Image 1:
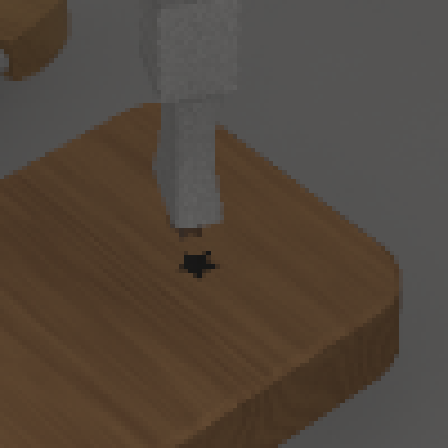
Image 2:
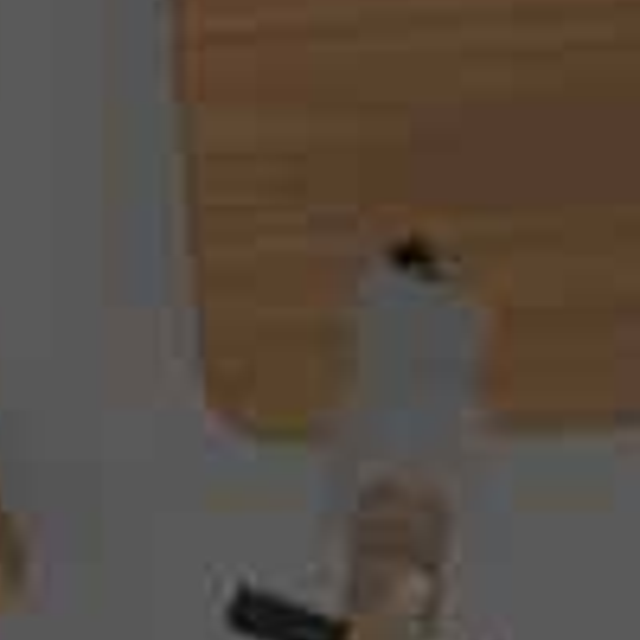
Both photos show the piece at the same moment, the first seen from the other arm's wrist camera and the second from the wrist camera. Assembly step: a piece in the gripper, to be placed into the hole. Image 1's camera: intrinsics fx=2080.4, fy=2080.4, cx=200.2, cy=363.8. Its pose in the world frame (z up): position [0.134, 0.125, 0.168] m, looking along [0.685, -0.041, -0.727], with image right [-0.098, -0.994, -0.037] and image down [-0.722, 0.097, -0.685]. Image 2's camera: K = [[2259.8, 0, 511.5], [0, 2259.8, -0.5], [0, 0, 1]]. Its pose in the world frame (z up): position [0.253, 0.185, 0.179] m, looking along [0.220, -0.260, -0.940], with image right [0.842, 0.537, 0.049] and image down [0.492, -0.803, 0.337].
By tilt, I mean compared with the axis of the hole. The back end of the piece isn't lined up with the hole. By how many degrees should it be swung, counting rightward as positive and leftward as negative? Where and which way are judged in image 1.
-2°

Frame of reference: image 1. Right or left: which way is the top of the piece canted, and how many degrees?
Right, 2 degrees

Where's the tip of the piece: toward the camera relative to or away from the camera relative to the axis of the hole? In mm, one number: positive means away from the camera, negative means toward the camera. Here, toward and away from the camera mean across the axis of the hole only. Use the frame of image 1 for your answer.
0.6

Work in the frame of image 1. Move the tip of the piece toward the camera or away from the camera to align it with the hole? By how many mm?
toward, 0.6 mm

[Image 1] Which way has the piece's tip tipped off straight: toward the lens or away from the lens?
Away from the lens, by 3°.

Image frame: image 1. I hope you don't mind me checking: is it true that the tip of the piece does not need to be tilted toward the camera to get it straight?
No

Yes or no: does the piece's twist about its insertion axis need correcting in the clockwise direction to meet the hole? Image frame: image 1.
No

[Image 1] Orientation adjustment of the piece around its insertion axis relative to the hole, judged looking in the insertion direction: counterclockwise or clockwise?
counterclockwise

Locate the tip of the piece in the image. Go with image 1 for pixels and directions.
(187, 229)

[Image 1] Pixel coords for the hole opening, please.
(197, 264)

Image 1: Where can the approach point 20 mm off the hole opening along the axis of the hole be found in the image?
(189, 122)

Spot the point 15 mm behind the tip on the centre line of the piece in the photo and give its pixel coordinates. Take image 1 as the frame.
(187, 125)

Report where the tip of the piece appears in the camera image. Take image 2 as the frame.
(424, 279)

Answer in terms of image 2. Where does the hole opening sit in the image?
(412, 257)

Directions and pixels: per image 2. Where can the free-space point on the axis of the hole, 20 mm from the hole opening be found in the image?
(413, 377)

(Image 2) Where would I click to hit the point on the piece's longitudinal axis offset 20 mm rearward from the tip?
(411, 408)

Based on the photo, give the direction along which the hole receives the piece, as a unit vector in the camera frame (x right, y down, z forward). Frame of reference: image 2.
[-0.05, -0.34, 0.94]

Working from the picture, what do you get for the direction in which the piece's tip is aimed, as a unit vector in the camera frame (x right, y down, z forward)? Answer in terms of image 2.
[0.01, -0.34, 0.94]

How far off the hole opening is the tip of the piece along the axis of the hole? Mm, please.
4.8 mm

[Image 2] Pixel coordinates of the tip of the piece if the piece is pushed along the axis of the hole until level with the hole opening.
(424, 253)

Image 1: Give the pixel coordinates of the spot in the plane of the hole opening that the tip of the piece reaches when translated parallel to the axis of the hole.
(189, 261)
